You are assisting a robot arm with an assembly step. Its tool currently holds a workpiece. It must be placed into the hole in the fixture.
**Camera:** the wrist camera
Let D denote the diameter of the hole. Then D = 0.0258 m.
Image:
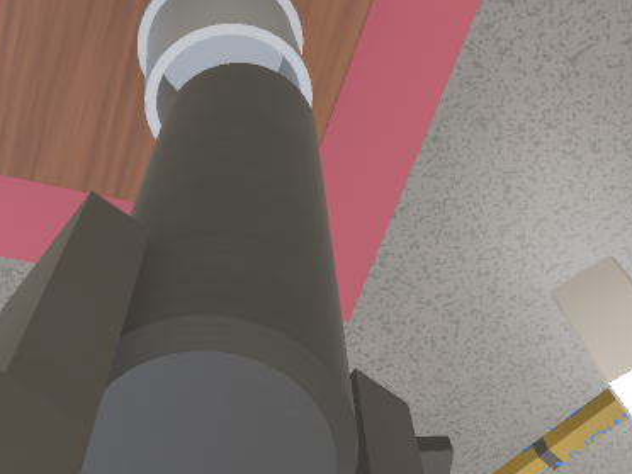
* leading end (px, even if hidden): [240, 132]
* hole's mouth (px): [229, 102]
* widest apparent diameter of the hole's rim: 145 px
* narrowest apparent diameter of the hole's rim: 130 px
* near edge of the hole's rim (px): [218, 35]
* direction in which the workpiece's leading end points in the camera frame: [0.02, -0.28, 0.96]
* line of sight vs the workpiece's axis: 20.3 degrees
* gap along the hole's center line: 11 mm
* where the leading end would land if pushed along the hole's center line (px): [235, 104]
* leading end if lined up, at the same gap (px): [233, 130]
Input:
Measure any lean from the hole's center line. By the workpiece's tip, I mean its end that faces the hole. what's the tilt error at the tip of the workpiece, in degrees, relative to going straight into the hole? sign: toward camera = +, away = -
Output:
-8.3°
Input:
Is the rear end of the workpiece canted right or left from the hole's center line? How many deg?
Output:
5.3 degrees left
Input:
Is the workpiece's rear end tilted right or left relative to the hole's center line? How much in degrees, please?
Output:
5.3 degrees left
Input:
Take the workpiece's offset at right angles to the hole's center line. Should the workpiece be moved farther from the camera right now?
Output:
No
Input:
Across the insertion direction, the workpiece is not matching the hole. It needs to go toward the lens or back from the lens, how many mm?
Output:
Toward the lens, 1 mm.
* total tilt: 9.8 degrees
